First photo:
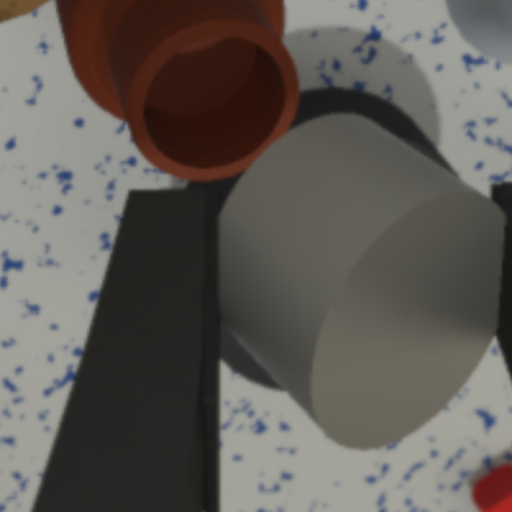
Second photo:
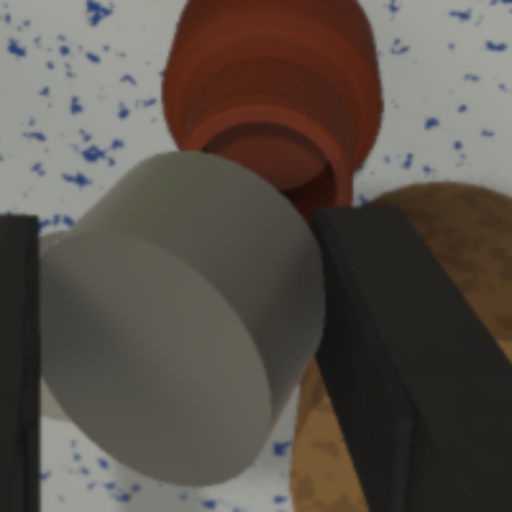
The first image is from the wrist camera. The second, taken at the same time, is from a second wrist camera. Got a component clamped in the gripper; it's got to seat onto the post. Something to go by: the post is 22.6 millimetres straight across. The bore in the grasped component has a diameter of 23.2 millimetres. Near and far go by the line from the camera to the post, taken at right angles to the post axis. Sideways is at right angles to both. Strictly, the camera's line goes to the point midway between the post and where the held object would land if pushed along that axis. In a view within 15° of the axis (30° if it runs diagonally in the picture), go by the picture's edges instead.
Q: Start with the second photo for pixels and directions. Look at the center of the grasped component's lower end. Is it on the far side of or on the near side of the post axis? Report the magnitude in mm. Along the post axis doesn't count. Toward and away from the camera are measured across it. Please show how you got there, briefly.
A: The second photo: leading end at (213, 262), post at (263, 185)
The first photo: leading end at (307, 226), post at (216, 103)
Let g be the gap along the axis, d the offset away from the second photo's camera, and s the offset to the right in the second photo
s ≈ -4.9 mm
In the second photo it looks 8.7 mm out along the axis: 0.53 g + 0.85 d + 0.03 s = 8.7
In the first photo it looks 16.2 mm out along the axis: 0.54 g - 0.76 d - 0.35 s = 16.2
Solving: g = 22.1 mm, d = -3.4 mm
Answer: Near side, 3.4 mm
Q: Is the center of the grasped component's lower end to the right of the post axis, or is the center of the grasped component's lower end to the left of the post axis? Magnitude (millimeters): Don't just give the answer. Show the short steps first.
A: Leading end at (213, 262), post at (263, 185)
Gap along the axis ≈ 22.0 mm
Pushed straight on, it lands at (227, 157)
Its miss has a component of 38.9 px left
Scale that way ≈ 7.88 px/mm
Offset = 38.9 / 7.88 = 4.9 mm
Answer: Left, 4.9 mm
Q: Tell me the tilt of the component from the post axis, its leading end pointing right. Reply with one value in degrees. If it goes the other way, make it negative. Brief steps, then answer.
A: Leading end at (213, 262)
10 mm back along its center line: (173, 315)
If it were straight, that would be at (205, 324)
The difference has a component of 32.9 px left
At about 10.05 px/mm, that's 32.9 / 10.05 = 3.3 mm
Its back end leans asin(3.3 / 10) = 19° that way, so its leading end points right
Answer: 19
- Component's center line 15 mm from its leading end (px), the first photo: (402, 306)
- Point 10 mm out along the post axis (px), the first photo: (236, 145)
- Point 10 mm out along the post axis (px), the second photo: (260, 231)
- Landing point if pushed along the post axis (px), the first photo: (252, 123)
